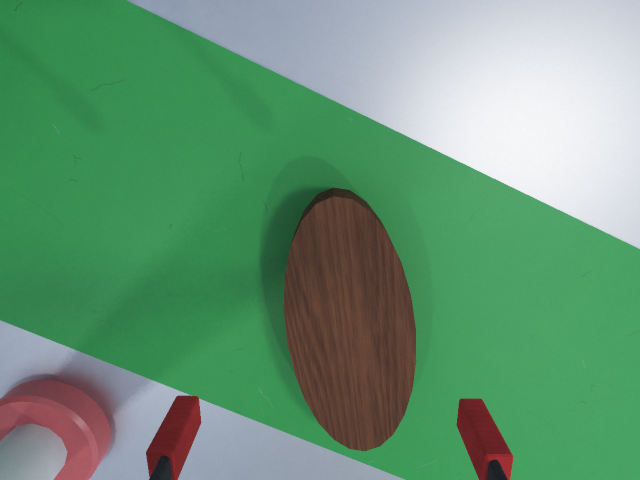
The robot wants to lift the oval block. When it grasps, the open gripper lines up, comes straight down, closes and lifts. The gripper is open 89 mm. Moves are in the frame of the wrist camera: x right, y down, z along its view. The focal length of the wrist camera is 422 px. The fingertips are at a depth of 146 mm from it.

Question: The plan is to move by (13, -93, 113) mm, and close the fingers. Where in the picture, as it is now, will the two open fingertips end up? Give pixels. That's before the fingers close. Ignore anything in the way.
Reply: (273, 184) and (417, 184)

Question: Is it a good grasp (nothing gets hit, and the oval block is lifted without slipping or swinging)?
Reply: No.

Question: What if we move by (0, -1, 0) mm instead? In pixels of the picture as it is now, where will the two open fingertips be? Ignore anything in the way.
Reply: (200, 407) and (457, 409)

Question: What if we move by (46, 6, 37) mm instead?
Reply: (330, 388) and (536, 390)

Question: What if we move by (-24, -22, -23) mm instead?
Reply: (95, 368) and (399, 370)
